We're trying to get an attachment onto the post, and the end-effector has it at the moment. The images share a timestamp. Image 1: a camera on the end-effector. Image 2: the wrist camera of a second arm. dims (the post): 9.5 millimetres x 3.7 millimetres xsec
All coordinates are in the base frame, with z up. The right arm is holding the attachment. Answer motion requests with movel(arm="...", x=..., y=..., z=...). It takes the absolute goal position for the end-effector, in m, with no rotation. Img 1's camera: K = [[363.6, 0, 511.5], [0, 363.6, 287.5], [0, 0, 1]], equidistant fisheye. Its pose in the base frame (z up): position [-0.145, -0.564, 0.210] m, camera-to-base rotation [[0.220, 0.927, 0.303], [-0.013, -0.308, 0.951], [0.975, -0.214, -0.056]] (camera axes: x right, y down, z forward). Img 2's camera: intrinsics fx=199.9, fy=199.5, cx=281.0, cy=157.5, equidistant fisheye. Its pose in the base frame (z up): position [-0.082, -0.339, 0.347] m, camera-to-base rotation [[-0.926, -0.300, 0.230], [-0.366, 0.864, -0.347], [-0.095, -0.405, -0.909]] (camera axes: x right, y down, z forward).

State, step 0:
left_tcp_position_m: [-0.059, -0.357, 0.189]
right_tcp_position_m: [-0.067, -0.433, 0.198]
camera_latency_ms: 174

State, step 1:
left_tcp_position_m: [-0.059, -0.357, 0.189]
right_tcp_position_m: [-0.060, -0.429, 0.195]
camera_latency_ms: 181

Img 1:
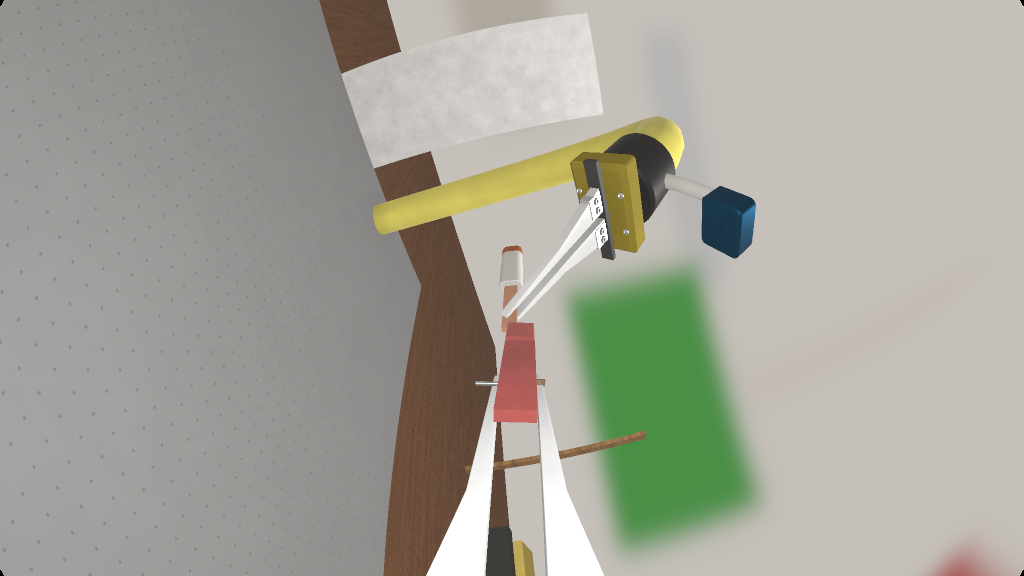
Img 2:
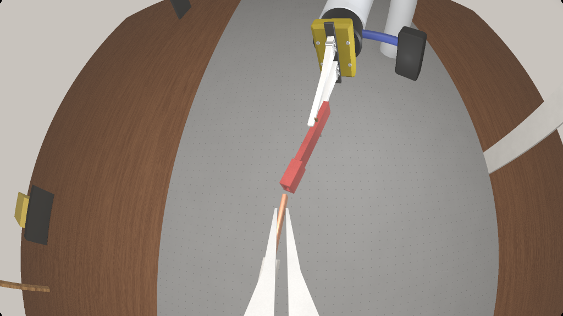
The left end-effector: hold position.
movel(arm="left", x=-0.059, y=-0.357, z=0.189)
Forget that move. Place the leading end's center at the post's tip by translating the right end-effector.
movel(arm="right", x=-0.060, y=-0.425, z=0.188)
